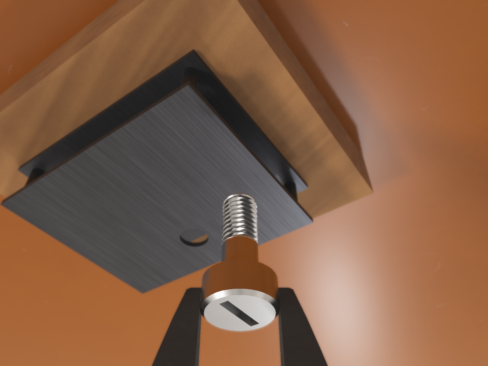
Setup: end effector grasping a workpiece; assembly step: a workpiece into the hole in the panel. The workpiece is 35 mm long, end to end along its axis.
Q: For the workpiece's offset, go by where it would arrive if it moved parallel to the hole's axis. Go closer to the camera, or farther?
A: Farther.
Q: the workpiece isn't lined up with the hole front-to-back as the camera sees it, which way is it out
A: forward, toward the camera
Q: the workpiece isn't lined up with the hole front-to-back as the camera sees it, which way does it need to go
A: back, away from the camera
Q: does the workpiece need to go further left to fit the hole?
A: yes
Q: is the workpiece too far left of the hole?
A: no
